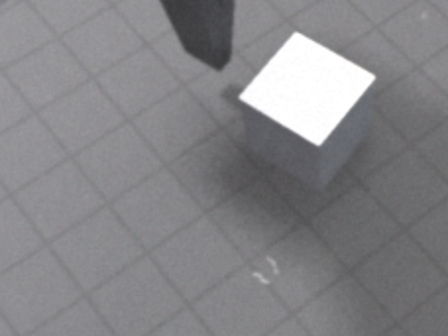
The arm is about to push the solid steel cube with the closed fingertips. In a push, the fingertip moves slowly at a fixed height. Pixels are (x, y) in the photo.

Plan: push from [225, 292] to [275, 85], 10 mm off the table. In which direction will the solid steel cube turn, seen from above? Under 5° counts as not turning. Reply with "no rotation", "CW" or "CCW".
CW
